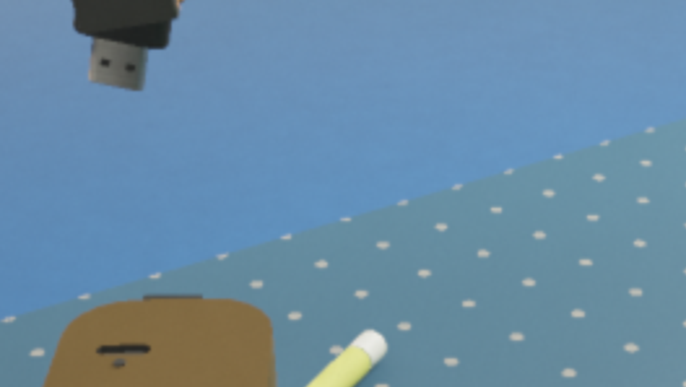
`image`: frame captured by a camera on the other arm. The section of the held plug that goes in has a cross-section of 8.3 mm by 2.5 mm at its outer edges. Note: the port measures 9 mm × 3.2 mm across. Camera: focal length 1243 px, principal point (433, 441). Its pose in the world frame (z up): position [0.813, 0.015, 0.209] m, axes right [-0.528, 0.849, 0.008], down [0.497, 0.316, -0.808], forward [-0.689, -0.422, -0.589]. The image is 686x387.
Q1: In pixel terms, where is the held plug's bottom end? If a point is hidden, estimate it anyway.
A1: (116, 85)
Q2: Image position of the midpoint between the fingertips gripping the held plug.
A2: (136, 14)
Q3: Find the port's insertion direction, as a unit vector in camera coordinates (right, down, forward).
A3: [-0.01, 0.81, 0.59]
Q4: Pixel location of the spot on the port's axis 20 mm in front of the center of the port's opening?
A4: (105, 240)
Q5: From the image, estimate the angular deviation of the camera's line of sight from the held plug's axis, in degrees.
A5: 77
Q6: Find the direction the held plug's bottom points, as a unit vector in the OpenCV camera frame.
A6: [-0.22, 0.87, 0.44]
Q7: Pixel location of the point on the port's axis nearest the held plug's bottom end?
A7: (83, 104)
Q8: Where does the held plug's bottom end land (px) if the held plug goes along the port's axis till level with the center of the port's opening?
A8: (151, 325)
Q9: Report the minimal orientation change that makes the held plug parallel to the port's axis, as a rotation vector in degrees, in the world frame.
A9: [5, 14, 0]
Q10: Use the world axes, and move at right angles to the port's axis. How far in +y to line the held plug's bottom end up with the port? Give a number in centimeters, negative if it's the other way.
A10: 0.16
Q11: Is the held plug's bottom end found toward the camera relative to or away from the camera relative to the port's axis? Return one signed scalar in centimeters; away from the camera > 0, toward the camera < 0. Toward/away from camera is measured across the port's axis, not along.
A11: 0.68
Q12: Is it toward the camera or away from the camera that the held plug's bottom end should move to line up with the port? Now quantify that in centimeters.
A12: 0.68 cm toward
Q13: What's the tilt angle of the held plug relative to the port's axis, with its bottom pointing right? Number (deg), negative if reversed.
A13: -14
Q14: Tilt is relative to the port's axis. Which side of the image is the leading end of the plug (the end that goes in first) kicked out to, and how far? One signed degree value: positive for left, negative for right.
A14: 14°
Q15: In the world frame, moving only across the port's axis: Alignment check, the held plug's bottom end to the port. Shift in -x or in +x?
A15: +x
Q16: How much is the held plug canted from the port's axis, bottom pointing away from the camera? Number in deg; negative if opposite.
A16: -6
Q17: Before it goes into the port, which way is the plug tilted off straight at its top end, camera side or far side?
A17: Far side
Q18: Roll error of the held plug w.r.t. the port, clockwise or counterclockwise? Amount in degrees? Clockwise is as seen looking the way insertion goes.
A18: 3° counterclockwise
